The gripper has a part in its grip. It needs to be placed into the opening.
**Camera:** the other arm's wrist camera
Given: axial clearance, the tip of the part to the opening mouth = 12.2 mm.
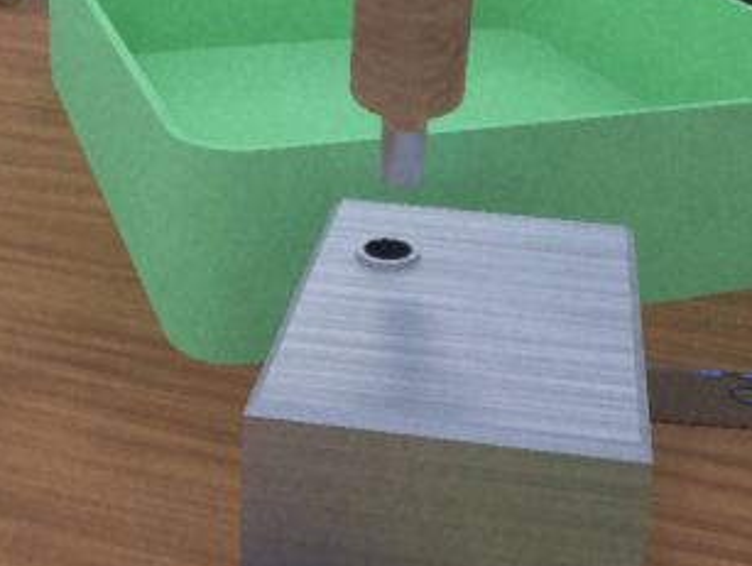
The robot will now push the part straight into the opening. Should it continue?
No. Swing the part's back end 12° farther from the camera, pivoting on its tip. Move the part 1.7 mm left and 1.9 mm closer to the camera. Then slide it straight in.
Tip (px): [401, 175]
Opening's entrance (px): [387, 248]
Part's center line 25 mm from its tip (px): [410, 41]
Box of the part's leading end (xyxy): [378, 163, 424, 189]
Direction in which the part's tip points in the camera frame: [-0.04, 0.89, 0.46]
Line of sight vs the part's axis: 56°
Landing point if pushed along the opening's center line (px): [397, 244]
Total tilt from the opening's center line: 12°
